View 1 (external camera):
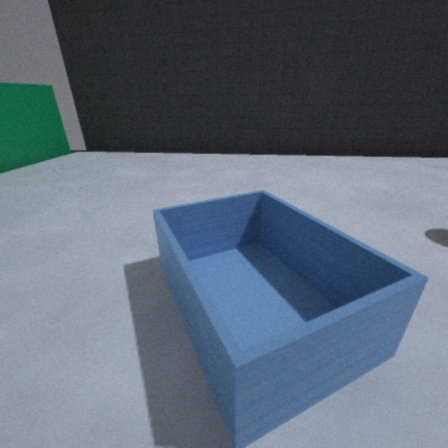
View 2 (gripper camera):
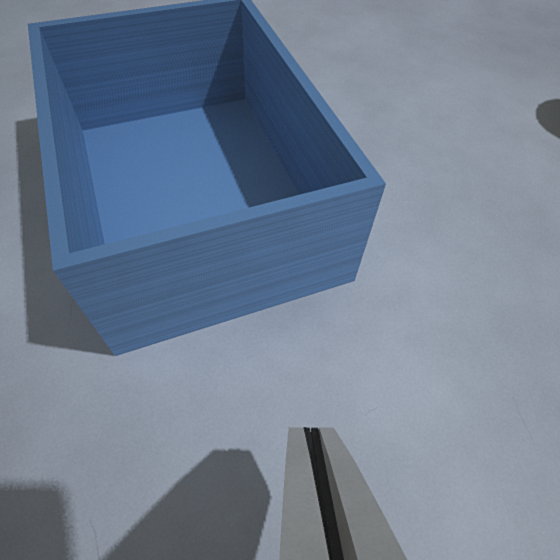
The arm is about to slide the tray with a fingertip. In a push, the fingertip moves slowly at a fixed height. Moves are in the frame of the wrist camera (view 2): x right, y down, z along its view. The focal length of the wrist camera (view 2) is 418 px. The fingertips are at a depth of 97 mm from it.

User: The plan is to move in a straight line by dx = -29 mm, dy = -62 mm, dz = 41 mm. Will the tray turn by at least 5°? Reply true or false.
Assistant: false

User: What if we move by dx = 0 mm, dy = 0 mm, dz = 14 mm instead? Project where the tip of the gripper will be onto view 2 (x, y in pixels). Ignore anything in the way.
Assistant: (305, 433)

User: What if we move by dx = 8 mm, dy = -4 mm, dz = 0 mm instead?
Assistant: (341, 437)

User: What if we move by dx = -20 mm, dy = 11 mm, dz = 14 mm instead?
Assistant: (228, 473)
